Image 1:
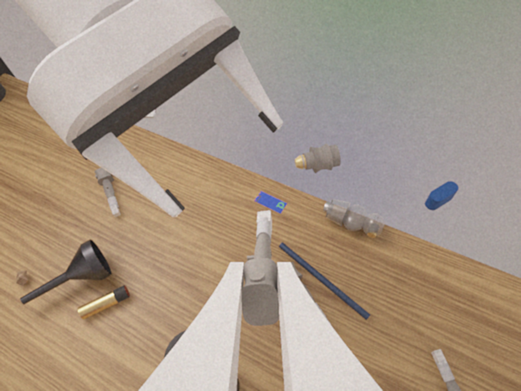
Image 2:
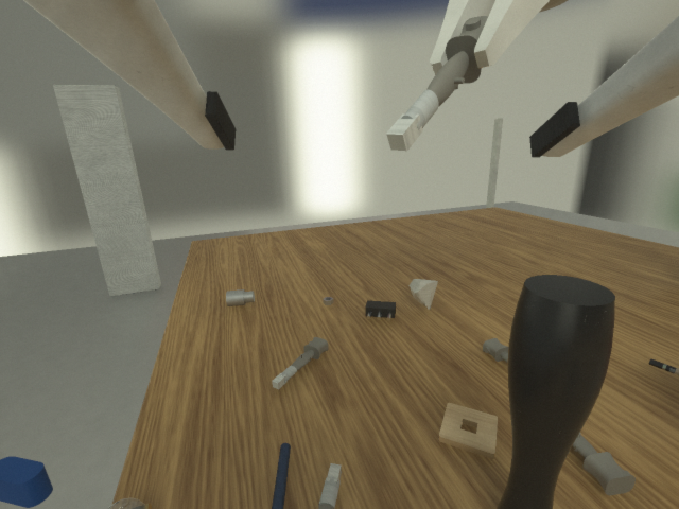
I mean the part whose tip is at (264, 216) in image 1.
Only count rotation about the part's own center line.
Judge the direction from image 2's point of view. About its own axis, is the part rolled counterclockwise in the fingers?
no
